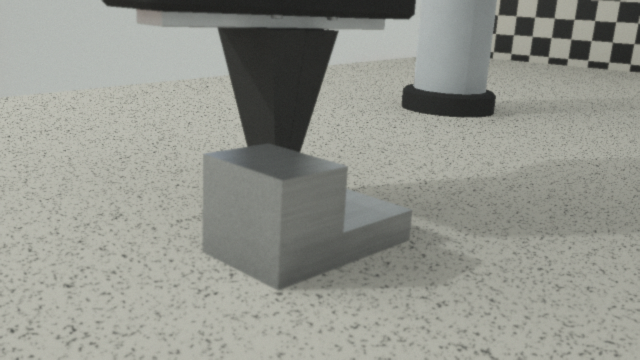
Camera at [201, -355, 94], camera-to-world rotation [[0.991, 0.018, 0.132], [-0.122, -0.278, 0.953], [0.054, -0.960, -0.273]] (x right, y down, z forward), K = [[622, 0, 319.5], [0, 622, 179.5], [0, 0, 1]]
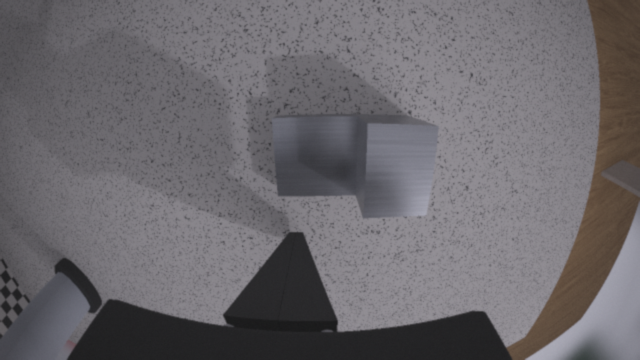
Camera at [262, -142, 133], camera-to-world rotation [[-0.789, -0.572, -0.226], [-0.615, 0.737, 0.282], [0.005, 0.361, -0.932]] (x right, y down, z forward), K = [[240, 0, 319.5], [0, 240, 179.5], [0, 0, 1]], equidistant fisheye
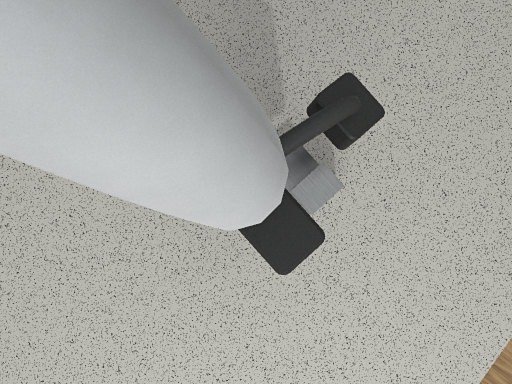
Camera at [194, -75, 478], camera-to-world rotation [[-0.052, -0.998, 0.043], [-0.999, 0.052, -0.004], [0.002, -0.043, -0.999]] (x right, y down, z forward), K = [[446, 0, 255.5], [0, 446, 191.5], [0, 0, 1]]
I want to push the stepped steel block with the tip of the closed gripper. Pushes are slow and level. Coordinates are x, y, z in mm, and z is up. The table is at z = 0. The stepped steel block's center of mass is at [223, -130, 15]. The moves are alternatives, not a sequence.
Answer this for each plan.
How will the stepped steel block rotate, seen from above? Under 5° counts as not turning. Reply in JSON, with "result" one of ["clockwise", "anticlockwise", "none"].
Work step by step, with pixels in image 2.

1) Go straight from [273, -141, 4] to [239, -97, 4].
Center of mass: [364, 158]
Path: [300, 81] to [303, 180]
Looking along the push, its line passes 33 mm right of the center of mass.
Pushing on the right turns it counterclockwise.
Answer: {"result": "anticlockwise"}

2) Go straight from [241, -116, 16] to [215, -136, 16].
Center of mass: [364, 158]
Path: [319, 159] to [383, 159]
The line of the push goes through the center of mass.
That leaves almost no lever to turn it.
Answer: {"result": "none"}

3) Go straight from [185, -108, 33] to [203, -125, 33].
Center of mass: [364, 158]
Path: [394, 244] to [394, 202]
Looking along the push, its line passes 10 mm right of the center of mass.
Pushing on the right turns it counterclockwise.
Answer: {"result": "anticlockwise"}

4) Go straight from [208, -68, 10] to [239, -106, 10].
Center of mass: [364, 158]
Path: [314, 246] to [312, 172]
Looking along the push, its line passes 27 mm left of the center of mass.
Pushing on the left turns it clockwise.
Answer: {"result": "clockwise"}

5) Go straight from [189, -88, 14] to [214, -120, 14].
Center of mass: [364, 158]
Path: [359, 244] to [363, 181]
The line of the push goes through the center of mass.
That leaves almost no lever to turn it.
Answer: {"result": "none"}

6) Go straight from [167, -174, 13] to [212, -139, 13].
Center of mass: [364, 158]
Path: [475, 159] to [389, 158]
Looking along the push, its line passes 1 mm left of the center of mass.
That leaves almost no lever to turn it.
Answer: {"result": "none"}
